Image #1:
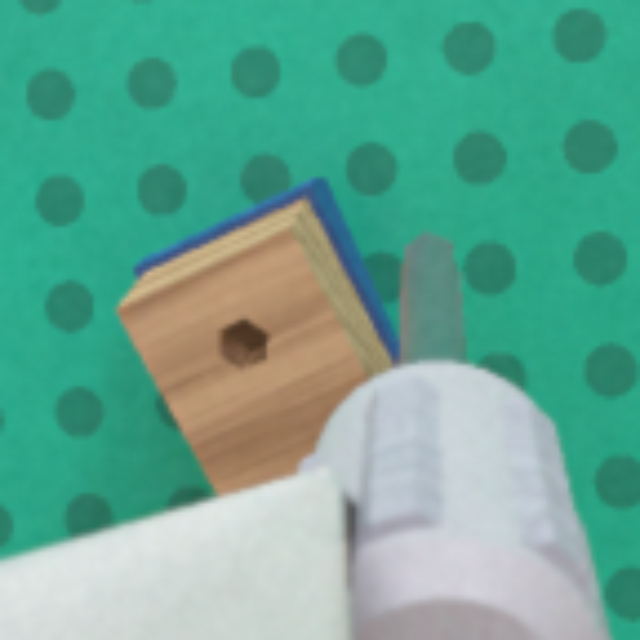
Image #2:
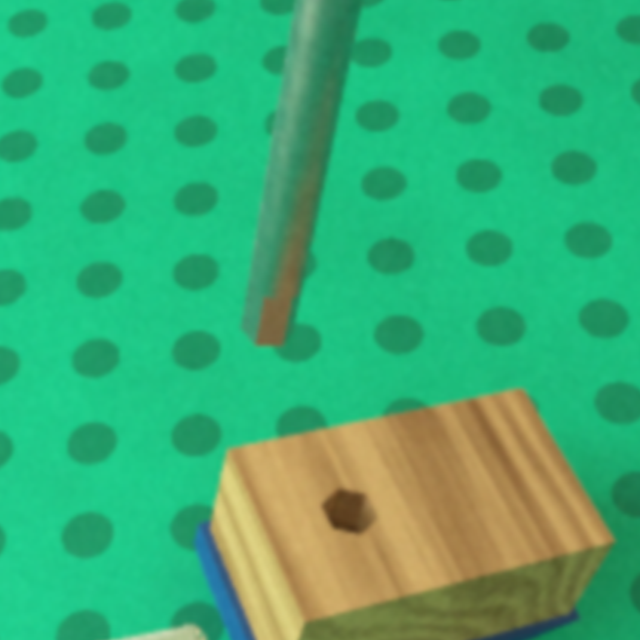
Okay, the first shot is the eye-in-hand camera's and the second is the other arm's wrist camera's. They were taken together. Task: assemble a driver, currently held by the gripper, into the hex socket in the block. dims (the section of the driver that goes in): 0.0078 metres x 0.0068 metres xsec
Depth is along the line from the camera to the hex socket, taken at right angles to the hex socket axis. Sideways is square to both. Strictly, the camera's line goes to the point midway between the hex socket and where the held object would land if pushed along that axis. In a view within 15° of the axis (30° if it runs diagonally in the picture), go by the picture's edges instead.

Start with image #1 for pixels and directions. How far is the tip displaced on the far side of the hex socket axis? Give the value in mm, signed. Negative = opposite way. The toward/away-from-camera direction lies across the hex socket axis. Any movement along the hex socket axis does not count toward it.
-23.0
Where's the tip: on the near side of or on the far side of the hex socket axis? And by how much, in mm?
Near side, 23.0 mm
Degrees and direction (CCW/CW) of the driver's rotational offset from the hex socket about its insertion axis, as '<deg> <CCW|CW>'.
13 CCW
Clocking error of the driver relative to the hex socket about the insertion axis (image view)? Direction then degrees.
CCW 13 deg
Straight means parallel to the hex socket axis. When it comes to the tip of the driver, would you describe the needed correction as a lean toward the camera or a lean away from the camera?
Toward
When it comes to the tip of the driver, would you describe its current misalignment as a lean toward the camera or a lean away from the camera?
Away
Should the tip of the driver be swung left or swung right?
It should be swung right.
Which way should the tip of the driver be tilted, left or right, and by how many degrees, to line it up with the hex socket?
Right, 3 degrees
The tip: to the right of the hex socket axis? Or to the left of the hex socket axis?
Right
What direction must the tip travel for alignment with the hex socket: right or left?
Left
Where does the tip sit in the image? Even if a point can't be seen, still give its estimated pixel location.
[429, 257]
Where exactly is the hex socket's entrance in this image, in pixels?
[243, 344]
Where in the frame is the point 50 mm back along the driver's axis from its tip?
[433, 362]
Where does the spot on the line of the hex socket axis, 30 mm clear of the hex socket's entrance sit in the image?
[207, 416]
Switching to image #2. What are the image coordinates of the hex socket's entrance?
[349, 511]
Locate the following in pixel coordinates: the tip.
[266, 332]
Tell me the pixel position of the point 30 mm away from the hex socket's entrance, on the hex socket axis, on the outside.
[400, 367]
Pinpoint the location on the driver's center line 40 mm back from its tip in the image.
[310, 100]
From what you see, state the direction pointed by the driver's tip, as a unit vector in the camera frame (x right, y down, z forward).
[-0.15, 0.65, 0.74]
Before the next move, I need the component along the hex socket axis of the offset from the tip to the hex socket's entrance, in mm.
3.1 mm
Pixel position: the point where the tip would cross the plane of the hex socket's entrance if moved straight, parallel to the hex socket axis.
[263, 346]
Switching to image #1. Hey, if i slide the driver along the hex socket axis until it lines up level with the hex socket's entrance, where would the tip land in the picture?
[430, 251]
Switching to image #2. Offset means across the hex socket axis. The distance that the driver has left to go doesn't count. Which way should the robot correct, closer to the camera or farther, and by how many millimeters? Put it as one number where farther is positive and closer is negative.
-25.0 mm
